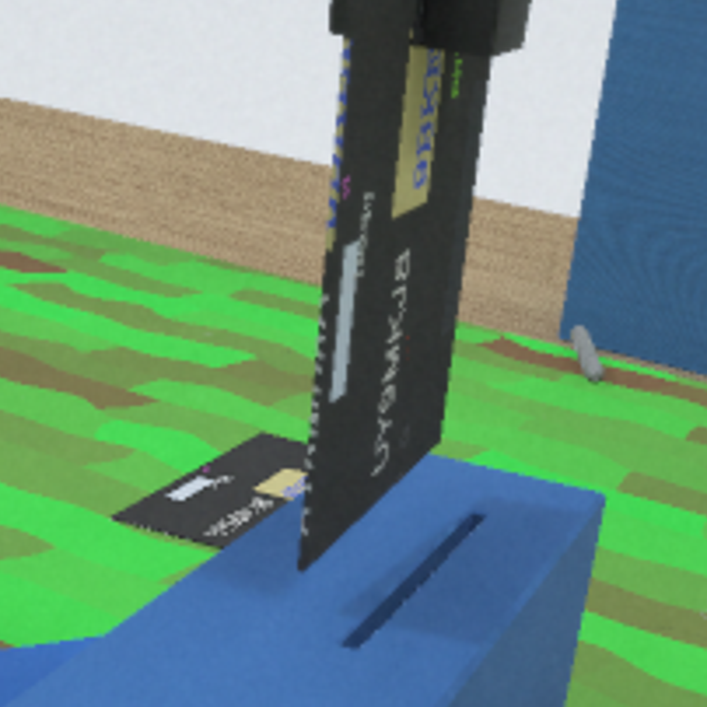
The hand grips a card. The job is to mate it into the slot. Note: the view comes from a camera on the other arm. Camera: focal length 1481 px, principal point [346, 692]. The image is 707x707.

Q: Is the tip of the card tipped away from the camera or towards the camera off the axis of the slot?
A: Away

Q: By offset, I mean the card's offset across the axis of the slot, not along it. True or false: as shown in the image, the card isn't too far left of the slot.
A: False

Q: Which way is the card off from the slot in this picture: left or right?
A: left

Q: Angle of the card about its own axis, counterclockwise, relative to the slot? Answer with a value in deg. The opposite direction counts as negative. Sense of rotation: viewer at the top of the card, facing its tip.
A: 0

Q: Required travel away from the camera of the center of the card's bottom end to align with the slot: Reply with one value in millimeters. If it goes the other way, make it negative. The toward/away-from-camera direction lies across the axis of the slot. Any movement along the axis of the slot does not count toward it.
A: -8.8

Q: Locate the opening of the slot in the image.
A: [420, 571]

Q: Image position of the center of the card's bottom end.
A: [376, 500]

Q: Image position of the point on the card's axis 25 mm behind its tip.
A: [396, 324]

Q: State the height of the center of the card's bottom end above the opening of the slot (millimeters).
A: 6.1

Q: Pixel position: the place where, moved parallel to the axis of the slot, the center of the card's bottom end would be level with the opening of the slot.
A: [371, 540]

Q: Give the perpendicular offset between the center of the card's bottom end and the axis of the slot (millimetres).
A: 11.5
